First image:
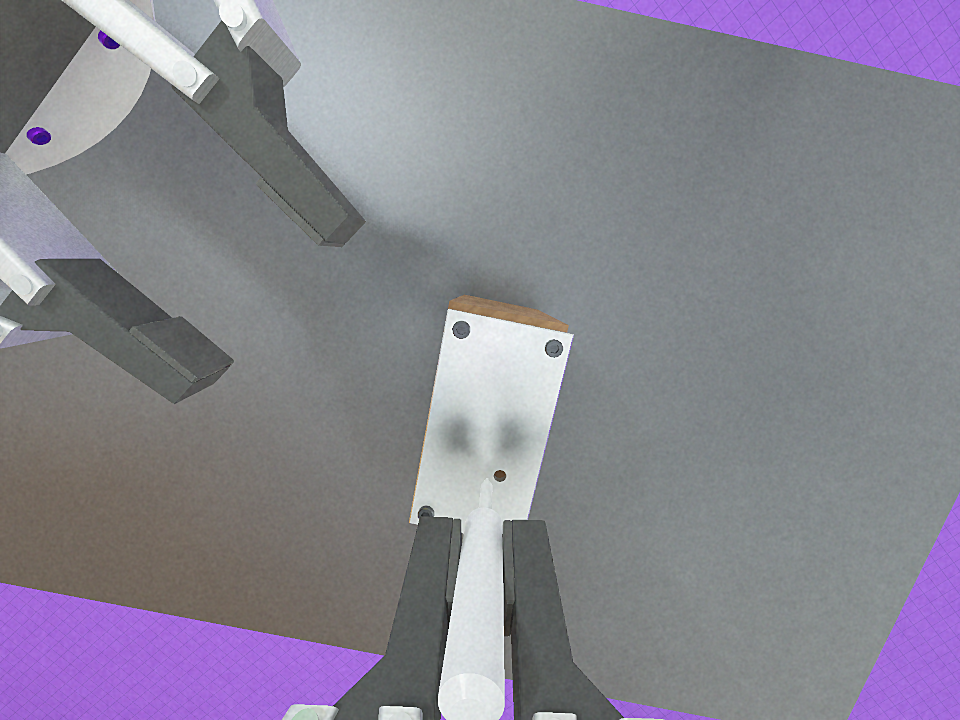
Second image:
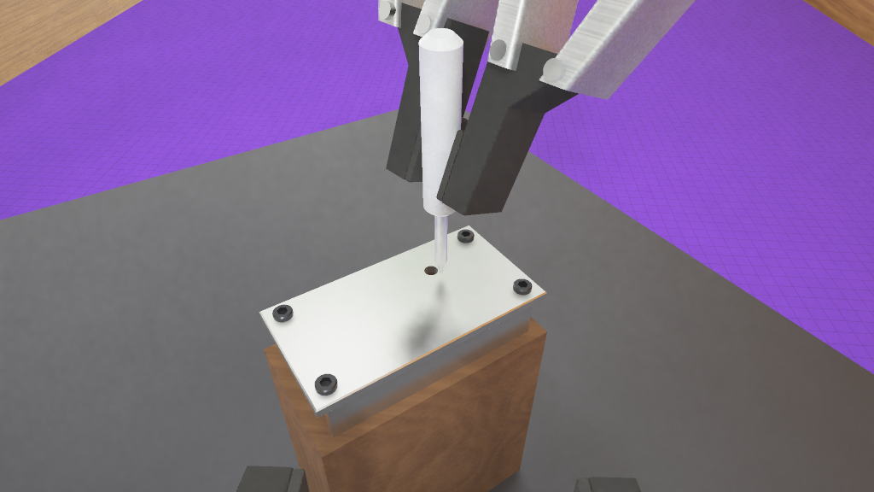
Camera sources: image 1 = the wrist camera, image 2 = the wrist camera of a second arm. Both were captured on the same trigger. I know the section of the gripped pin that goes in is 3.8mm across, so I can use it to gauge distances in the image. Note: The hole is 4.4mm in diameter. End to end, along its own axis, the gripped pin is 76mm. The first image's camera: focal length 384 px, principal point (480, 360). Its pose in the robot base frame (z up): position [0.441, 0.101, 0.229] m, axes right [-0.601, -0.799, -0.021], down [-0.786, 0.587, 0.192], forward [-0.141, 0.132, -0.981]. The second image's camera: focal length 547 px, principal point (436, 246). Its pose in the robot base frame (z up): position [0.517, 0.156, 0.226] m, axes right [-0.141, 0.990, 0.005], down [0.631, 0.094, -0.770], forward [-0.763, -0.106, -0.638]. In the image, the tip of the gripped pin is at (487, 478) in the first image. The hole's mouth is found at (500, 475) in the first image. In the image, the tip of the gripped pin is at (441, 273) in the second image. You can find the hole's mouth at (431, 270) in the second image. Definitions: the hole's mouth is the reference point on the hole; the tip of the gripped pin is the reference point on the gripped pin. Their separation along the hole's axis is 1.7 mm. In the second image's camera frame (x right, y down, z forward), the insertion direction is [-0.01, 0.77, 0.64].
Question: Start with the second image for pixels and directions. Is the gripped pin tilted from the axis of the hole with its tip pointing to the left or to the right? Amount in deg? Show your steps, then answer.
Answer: Tip at (441, 273)
50 mm back along its center line: (441, 135)
If it were straight, that would be at (442, 130)
The difference has a component of 1.9 px to the left
At about 3.89 px/mm, that's 1.9 / 3.89 = 0.5 mm
Its back end leans asin(0.5 / 50) = 1° that way, so its tip points to the right
Answer: right, 1 degree

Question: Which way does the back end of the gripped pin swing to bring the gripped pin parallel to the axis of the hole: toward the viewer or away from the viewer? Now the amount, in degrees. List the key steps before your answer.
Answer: If it were straight, the gripped pin would be seen about 48° from end-on
It's seen about 44° from end-on
Its back end leans 48 - 44 = 4° toward the viewer, so its tip points away from the viewer
Answer: away, 4 degrees

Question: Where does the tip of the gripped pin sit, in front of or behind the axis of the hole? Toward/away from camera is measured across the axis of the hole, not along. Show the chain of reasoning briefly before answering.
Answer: The second image: tip at (441, 273), hole at (431, 270)
The first image: tip at (487, 478), hole at (500, 475)
Let g be the gap along the axis, d the offset away from the second image's camera, and s the offset to the right in the second image
s ≈ 3.2 mm
In the second image it looks -0.8 mm out along the axis: 0.74 g + 0.67 d - 0.01 s = -0.8
In the first image it looks -4.4 mm across the axis (right is positive): 0.66 d - 0.75 s = -4.4
Solving: g = 1.7 mm, d = -3.0 mm
Answer: in front
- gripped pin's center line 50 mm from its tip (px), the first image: (479, 585)
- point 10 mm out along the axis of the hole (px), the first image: (500, 491)
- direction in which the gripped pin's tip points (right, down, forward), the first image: [0.05, -0.15, 0.99]
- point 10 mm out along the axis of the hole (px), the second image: (431, 246)
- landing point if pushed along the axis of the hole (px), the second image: (441, 277)
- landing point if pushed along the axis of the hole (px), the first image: (487, 476)
